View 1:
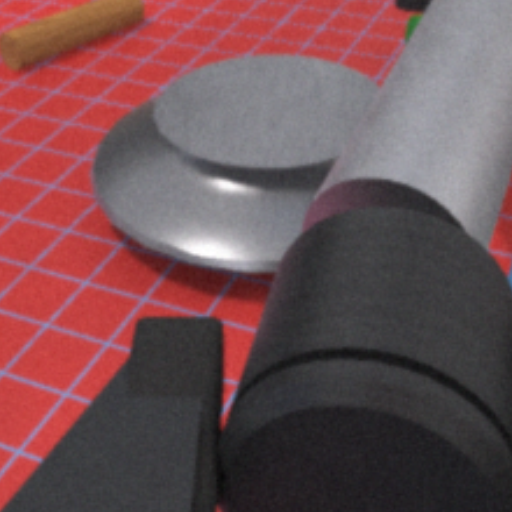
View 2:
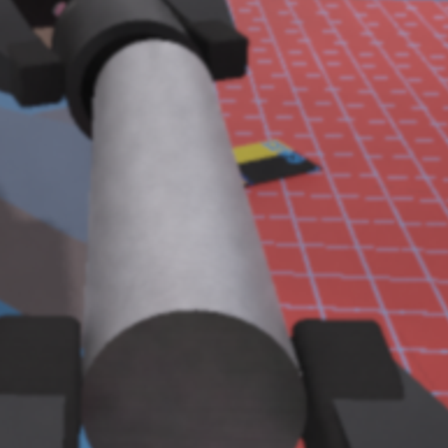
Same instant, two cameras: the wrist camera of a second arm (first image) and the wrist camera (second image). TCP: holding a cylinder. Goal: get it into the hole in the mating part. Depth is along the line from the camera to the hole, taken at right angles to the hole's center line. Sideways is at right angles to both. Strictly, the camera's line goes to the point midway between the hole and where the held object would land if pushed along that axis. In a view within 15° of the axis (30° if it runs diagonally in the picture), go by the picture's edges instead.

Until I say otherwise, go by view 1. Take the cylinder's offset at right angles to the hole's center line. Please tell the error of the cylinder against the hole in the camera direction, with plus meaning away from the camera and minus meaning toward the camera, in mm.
-1.2 mm
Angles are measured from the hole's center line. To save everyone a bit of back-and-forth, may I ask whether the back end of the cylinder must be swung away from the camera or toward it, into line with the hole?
Away
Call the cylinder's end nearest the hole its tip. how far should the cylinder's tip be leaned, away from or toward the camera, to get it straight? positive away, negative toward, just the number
-4.0°
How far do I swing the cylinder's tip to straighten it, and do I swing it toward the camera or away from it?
4.0°, toward the camera
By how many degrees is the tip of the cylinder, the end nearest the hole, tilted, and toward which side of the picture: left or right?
9.2° to the left
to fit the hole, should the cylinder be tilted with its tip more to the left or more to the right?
right
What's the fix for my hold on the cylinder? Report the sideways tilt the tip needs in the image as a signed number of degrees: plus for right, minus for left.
9.2°
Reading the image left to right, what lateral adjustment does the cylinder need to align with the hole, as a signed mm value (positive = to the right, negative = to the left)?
+1.5 mm
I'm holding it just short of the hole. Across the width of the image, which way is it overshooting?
To the left.
